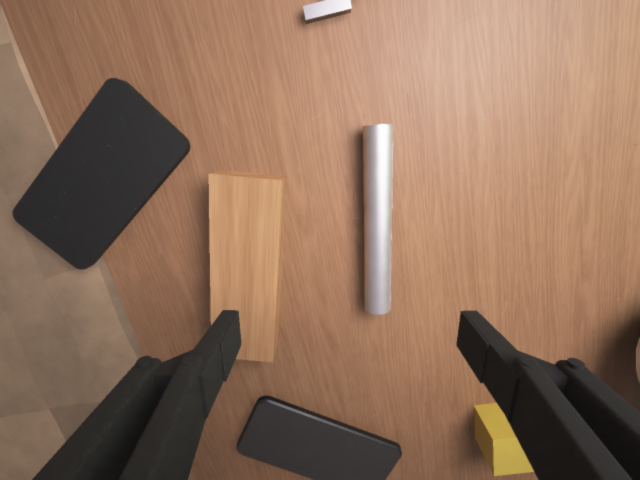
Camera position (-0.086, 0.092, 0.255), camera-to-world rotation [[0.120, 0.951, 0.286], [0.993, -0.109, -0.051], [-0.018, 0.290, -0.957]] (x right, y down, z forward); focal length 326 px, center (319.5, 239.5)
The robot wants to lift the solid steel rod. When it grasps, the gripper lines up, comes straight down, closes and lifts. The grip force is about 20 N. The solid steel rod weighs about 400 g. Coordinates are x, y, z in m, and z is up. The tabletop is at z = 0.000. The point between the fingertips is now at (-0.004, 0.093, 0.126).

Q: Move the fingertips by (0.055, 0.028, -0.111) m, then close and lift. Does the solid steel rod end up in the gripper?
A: No

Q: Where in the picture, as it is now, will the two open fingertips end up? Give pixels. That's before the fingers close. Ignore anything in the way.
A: (320, 308) and (440, 308)

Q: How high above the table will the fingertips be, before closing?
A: 0.015 m

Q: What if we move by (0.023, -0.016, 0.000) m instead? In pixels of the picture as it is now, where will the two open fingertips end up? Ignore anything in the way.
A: (216, 373) and (423, 374)

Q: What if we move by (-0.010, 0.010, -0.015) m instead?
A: (265, 290) and (467, 291)
